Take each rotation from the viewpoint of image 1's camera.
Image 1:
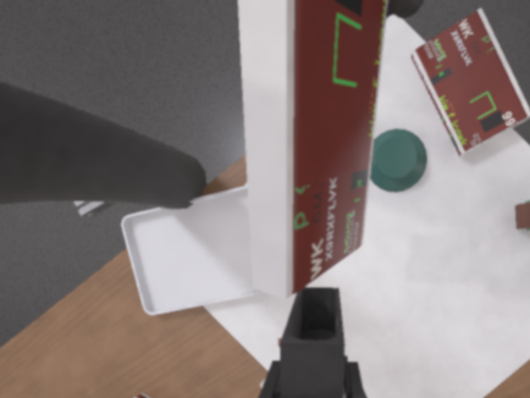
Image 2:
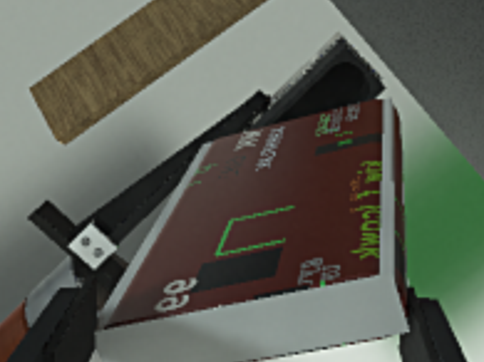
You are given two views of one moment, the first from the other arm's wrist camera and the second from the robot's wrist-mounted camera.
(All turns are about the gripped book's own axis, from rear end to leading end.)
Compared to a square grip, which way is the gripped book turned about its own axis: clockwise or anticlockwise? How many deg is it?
anticlockwise, 20.0°
